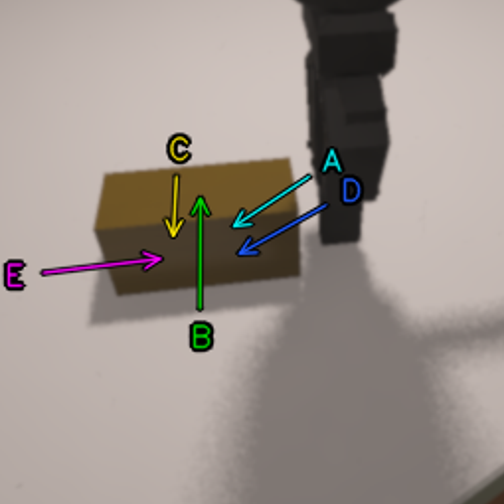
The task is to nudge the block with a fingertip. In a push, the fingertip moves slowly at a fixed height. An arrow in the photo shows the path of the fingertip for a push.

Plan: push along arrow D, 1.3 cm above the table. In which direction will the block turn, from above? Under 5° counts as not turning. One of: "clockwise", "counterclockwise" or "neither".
clockwise
